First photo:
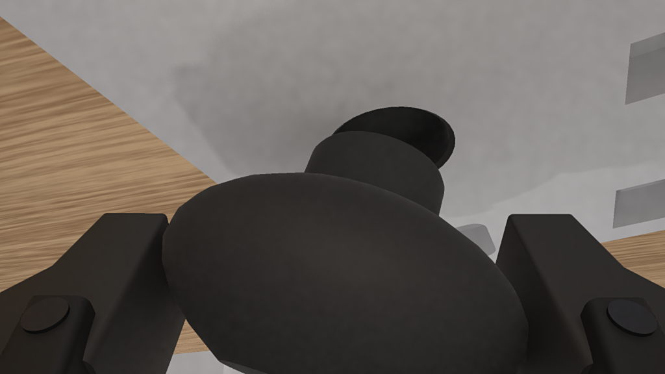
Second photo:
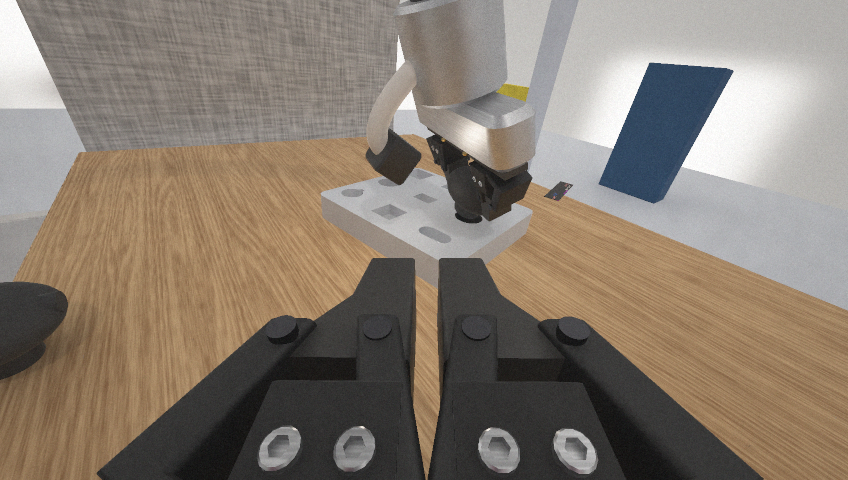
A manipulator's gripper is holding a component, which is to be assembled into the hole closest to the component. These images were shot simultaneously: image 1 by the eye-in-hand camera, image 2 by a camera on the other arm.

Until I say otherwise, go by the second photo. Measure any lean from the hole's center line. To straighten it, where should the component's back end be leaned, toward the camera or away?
It should be leaned away from the camera.
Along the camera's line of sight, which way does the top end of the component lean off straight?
Toward the camera
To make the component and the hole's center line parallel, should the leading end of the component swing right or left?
Right
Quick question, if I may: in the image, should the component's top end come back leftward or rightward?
It should come back 15.4° leftward.
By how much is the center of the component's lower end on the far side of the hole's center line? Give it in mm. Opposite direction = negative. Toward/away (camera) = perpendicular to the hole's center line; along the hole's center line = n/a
-8
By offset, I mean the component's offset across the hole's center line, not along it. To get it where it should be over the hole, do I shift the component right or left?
right
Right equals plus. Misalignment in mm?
-4 mm
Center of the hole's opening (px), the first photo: [389, 151]
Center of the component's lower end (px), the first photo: [377, 172]
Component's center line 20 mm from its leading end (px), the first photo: [344, 274]
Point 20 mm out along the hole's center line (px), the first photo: [401, 238]
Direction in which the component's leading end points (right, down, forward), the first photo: [0.31, -0.83, 0.46]
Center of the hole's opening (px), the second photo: [468, 216]
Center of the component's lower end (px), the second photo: [466, 209]
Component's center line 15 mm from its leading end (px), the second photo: [472, 197]
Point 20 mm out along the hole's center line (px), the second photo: [472, 197]
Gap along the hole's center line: 10 mm
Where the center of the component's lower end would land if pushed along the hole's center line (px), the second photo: [464, 219]
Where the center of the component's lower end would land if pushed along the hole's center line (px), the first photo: [372, 128]
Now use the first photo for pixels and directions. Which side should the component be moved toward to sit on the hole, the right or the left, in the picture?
right
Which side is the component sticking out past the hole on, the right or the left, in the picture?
left
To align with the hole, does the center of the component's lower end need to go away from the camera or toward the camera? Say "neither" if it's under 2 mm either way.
Away
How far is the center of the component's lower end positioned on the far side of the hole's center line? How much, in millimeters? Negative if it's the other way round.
-8
